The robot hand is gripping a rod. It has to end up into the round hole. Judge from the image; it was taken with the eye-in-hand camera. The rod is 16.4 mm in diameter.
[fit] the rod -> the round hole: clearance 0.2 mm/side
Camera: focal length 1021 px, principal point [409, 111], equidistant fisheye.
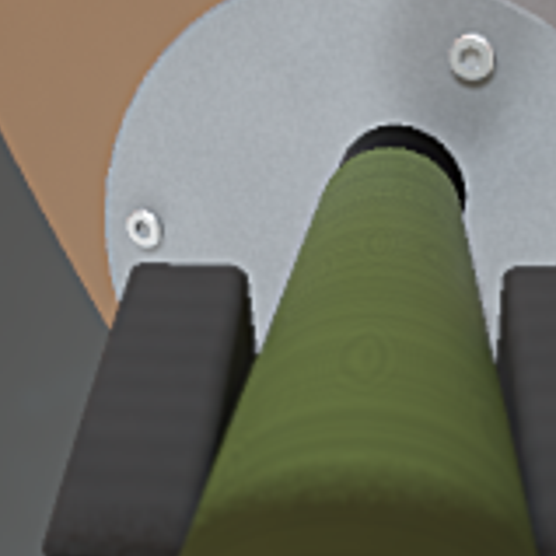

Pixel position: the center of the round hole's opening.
[400, 190]
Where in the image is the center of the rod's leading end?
[389, 218]
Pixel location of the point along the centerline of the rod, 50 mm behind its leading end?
[375, 394]
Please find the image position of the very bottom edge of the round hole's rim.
[400, 253]
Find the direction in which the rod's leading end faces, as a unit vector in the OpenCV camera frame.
[0.00, -0.13, 0.99]
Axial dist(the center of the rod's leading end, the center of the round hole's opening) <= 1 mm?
No
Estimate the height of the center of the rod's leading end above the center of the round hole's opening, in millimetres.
10.3 mm
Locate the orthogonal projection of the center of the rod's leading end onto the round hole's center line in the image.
[372, 217]
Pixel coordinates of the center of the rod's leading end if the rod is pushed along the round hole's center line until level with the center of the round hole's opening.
[416, 191]
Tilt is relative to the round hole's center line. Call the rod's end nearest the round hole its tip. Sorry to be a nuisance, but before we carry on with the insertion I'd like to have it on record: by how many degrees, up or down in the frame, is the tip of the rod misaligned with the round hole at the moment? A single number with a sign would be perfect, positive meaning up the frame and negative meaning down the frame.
-6°
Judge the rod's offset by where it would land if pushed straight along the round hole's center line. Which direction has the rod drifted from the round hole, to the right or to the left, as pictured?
It has drifted to the right.
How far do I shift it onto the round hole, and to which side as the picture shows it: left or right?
2.1 mm to the left
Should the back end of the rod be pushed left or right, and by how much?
Left, 18°
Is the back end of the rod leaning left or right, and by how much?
Right, 18°
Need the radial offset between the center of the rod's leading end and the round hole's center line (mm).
2.1 mm
